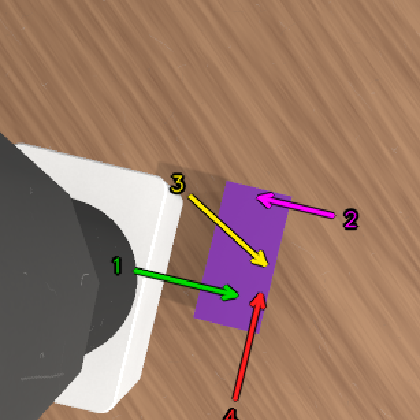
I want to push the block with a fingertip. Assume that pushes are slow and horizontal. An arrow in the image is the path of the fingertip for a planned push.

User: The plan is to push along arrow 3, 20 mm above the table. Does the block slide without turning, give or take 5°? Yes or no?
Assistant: No
